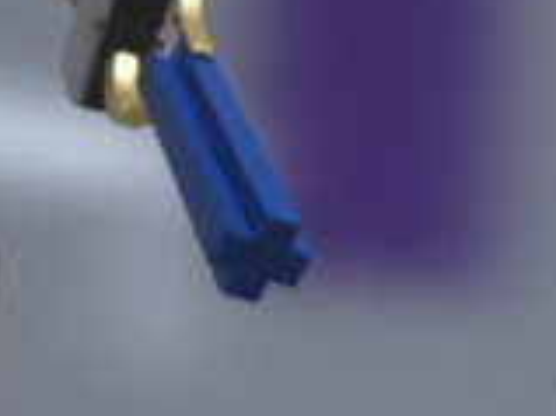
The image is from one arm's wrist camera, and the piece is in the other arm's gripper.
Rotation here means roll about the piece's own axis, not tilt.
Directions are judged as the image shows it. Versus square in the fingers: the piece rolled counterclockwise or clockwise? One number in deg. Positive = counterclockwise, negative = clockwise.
-6.8
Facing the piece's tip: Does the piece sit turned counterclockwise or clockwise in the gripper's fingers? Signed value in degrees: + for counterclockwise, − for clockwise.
-6.8
